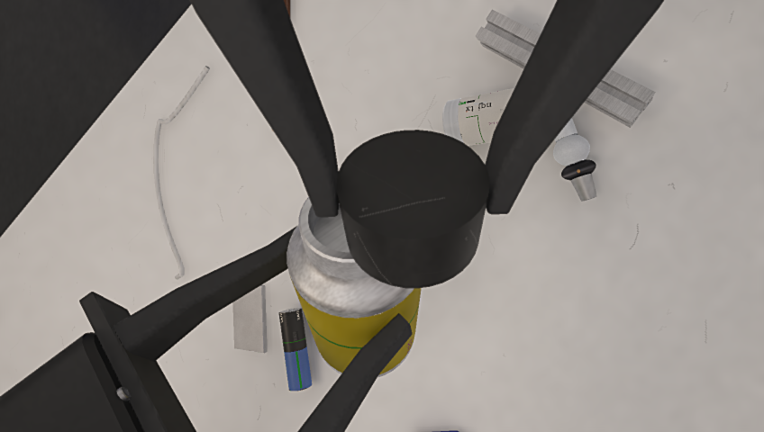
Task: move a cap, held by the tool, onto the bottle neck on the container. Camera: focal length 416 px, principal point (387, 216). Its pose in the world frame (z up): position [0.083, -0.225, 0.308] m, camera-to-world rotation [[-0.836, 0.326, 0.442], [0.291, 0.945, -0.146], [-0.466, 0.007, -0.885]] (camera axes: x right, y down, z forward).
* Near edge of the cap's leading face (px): (417, 288)
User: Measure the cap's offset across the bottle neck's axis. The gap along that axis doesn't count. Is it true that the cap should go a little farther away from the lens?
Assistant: Yes
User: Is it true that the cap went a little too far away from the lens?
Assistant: No
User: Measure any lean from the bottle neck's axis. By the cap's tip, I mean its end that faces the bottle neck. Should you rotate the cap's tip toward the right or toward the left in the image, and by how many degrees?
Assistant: Toward the left, 3°
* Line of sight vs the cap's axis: 38°
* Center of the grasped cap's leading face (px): (412, 231)
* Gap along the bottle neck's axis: 3.0 mm
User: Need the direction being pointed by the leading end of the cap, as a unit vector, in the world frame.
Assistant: [0.51, 0.51, -0.70]
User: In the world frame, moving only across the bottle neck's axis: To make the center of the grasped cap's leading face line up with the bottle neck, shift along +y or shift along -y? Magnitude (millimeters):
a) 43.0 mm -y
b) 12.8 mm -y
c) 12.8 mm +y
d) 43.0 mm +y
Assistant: b
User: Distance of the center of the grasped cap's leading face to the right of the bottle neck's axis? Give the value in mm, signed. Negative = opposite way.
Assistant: 18.9
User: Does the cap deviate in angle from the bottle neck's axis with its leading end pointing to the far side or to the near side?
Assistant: Near side
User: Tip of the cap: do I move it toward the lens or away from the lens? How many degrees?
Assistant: Away from the lens, 3°
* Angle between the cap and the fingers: 4°
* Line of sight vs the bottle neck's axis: 38°
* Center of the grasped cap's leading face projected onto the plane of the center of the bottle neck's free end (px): (411, 236)
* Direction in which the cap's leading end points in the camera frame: [0.05, 0.64, 0.77]
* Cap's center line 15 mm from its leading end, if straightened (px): (414, 200)
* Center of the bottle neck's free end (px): (352, 215)
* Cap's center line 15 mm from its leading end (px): (412, 198)
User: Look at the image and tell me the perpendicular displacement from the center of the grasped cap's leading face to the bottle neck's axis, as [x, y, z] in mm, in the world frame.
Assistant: [16.1, -12.8, 4.2]
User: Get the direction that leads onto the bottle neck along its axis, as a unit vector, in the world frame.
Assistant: [0.55, 0.46, -0.70]
